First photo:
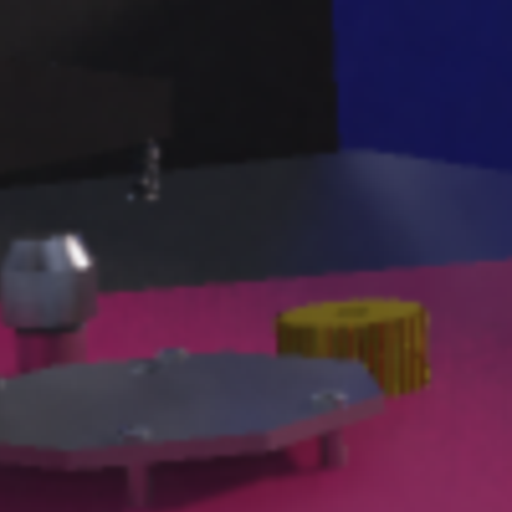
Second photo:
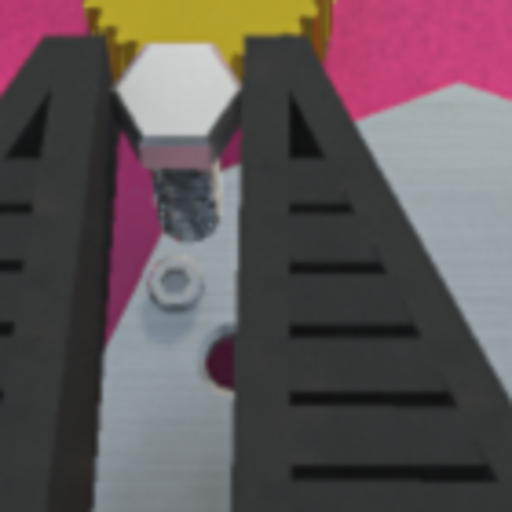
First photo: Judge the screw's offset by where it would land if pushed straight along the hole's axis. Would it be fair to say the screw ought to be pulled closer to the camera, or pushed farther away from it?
pulled

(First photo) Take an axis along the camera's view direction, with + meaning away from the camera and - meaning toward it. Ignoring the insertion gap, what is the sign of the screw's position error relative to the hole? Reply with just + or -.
+

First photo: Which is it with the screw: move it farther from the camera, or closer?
Move it closer to the camera, 3 mm.
